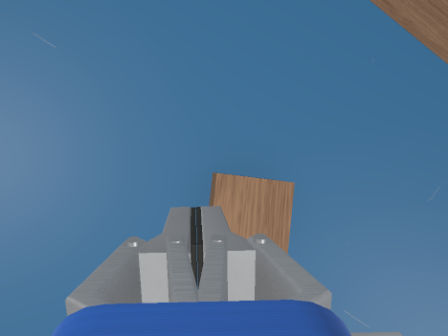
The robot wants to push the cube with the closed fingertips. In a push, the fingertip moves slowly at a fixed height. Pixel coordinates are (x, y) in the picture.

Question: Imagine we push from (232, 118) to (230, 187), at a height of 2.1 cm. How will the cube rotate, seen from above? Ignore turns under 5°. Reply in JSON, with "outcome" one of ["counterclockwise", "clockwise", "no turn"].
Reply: {"outcome": "counterclockwise"}
